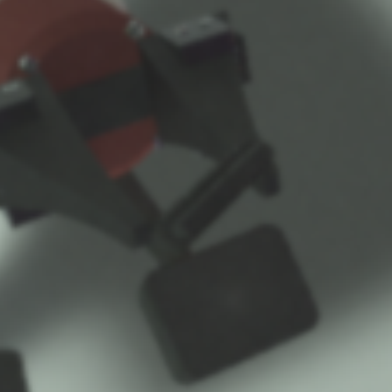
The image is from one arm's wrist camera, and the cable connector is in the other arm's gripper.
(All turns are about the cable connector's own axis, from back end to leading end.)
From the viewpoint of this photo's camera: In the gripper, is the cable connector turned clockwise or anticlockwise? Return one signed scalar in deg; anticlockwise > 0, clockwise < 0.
22
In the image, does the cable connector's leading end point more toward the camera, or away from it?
toward
